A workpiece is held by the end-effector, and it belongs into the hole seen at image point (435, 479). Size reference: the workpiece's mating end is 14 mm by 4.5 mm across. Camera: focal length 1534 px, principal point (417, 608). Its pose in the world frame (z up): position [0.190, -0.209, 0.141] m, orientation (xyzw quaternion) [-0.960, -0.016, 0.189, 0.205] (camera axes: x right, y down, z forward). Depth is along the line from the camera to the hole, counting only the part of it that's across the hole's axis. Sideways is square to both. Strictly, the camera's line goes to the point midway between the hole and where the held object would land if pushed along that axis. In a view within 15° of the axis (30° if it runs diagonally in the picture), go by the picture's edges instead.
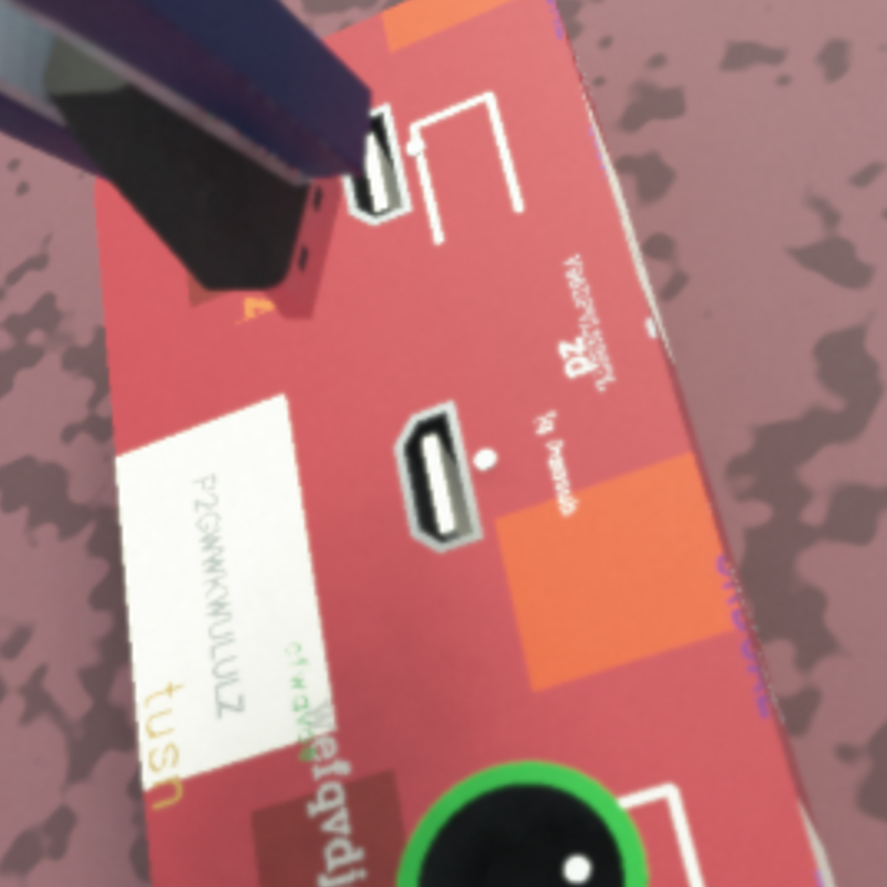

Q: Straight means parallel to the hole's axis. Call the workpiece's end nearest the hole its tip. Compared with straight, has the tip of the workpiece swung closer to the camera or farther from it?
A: farther
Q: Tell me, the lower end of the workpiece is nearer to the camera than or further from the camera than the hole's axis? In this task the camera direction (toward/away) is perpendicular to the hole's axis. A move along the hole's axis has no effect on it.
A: further
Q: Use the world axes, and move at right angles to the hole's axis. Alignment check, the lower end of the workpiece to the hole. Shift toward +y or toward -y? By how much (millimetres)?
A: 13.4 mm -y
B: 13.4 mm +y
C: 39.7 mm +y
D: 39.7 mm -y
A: A
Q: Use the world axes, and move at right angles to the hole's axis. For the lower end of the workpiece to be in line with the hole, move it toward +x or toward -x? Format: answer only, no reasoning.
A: +x
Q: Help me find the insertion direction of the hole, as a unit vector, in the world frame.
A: [0.00, 0.00, -1.00]
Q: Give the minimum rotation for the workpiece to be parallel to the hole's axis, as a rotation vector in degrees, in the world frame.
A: [-4, -2, 0]
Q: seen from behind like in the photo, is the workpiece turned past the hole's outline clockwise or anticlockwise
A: clockwise
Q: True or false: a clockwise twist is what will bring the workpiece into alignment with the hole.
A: False
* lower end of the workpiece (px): (307, 254)
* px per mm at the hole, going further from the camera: 8.2
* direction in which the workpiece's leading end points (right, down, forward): [0.34, 0.34, 0.88]
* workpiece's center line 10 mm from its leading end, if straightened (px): (259, 185)
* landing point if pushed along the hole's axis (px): (388, 370)
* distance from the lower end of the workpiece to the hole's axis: 15.0 mm
